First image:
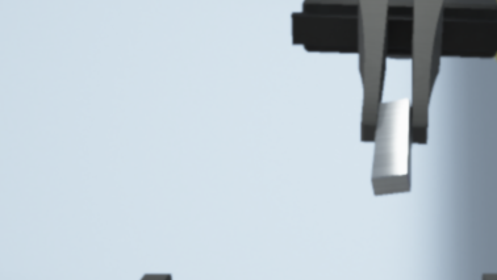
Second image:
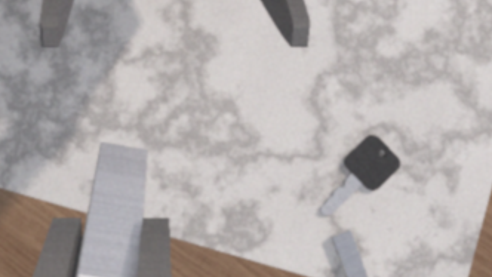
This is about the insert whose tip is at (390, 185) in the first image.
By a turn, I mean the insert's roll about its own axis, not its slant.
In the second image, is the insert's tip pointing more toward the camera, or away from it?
away

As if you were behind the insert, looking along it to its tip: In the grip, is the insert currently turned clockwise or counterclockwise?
clockwise
